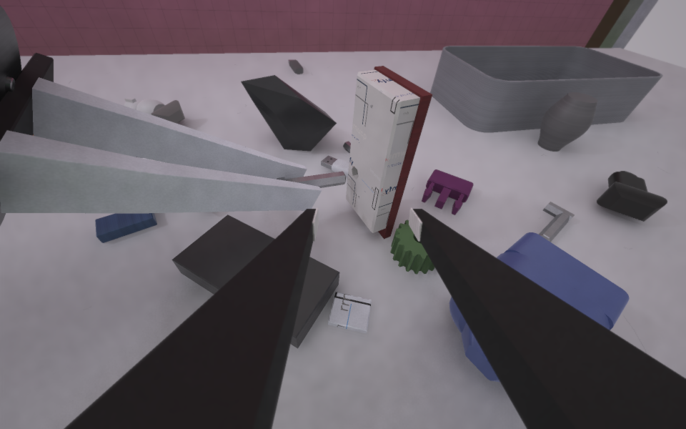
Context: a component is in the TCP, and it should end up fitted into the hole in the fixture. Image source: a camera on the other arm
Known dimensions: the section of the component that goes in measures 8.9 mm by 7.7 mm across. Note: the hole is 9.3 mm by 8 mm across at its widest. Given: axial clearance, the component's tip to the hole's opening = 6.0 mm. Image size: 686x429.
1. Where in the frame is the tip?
x=344, y=177
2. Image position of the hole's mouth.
x=355, y=172
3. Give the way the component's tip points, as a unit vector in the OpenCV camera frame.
[0.96, -0.17, 0.24]
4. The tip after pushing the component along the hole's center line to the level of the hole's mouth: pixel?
x=352, y=175
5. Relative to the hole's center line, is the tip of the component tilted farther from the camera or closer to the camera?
Closer
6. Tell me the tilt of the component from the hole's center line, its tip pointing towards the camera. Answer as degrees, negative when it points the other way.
8
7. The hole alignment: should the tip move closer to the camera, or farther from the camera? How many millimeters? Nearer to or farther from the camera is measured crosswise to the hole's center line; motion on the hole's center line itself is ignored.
Closer, 5.1 mm
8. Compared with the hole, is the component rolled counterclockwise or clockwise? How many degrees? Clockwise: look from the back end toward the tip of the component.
Unclear from this view: probably between 27° clockwise and 8° counterclockwise. I'd look again from closer, or from another side.
